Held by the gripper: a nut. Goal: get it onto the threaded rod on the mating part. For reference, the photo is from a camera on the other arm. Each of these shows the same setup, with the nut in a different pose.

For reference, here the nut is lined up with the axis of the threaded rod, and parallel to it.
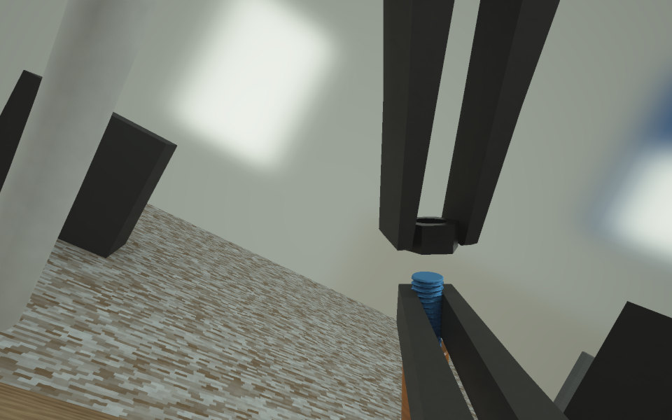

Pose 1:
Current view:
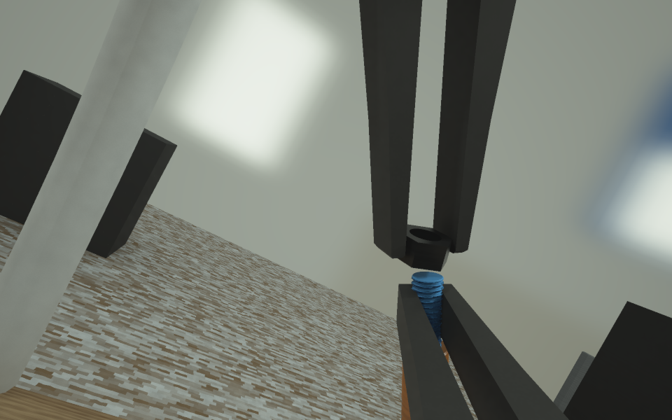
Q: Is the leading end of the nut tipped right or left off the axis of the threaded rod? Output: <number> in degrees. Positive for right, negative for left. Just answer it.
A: -12

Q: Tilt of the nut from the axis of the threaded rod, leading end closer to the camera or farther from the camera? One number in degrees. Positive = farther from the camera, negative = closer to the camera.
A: 7

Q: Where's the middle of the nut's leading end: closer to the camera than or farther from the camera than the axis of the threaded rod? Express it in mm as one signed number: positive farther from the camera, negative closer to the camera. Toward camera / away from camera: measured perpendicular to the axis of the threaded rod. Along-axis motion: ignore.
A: 5.9

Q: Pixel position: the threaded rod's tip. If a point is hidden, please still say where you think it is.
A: (427, 275)
